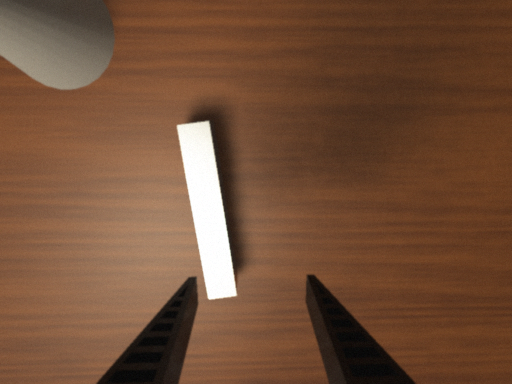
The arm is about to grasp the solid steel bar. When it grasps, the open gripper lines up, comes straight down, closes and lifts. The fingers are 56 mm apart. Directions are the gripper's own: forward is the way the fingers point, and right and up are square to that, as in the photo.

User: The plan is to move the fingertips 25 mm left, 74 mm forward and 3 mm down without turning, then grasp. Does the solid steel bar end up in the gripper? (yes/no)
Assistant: yes
